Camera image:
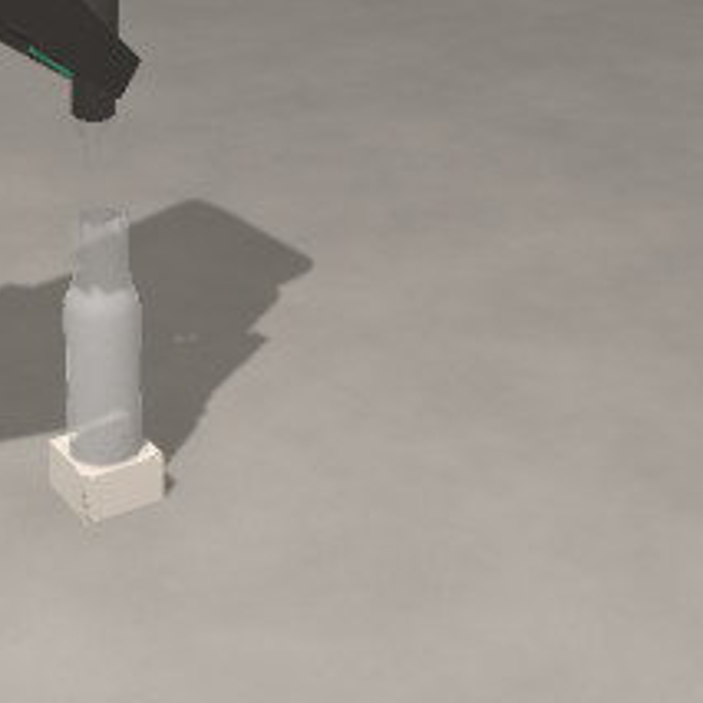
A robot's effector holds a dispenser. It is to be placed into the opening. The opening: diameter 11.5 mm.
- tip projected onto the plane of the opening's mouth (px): (92, 207)
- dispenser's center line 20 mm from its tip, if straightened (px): (89, 106)
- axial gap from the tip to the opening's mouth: 10 mm
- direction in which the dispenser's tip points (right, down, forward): [-0.06, 0.96, 0.27]
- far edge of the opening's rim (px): (99, 206)
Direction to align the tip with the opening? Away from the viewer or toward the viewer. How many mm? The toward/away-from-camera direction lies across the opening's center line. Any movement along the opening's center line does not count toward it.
Can't tell exactly from this view: probably between 14 mm toward and 3 mm toward. I'd look again from closer, or from another side.
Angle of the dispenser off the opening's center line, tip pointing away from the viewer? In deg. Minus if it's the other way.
-1
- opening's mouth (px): (99, 214)
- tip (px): (91, 173)
